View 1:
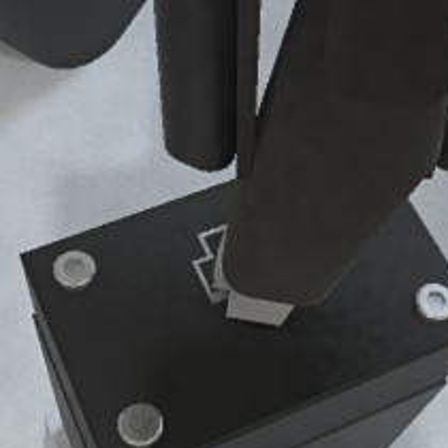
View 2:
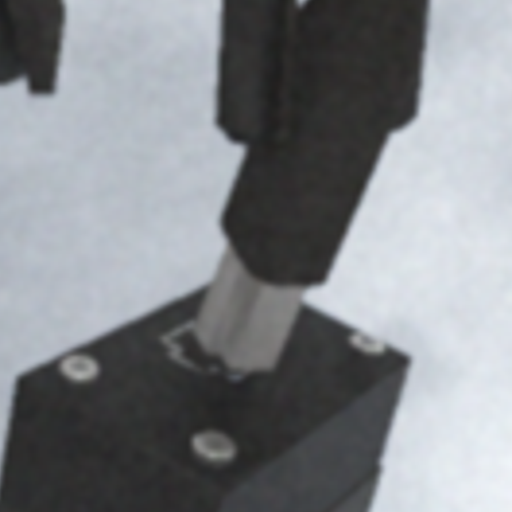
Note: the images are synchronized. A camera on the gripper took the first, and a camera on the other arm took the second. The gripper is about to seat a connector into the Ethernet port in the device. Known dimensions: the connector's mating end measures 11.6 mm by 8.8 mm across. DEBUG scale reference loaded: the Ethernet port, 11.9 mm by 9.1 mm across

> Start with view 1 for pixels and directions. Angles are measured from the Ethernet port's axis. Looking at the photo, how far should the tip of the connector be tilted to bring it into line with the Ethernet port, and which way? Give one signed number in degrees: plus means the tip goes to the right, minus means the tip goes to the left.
5°
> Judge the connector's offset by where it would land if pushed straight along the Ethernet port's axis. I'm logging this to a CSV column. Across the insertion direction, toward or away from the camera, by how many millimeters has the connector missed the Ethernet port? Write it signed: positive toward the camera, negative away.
2.4
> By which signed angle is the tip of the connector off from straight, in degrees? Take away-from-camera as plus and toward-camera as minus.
+7°
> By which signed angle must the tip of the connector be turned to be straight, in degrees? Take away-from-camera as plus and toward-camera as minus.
-7°
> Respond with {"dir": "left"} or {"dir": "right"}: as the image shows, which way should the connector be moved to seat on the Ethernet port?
{"dir": "left"}
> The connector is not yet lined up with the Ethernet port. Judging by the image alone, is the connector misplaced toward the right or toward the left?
Toward the right
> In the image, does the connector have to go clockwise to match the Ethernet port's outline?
No.
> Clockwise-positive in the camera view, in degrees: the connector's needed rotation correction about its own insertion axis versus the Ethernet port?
-32°
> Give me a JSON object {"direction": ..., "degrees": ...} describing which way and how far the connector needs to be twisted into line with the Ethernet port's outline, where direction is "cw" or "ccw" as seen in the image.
{"direction": "ccw", "degrees": 32}
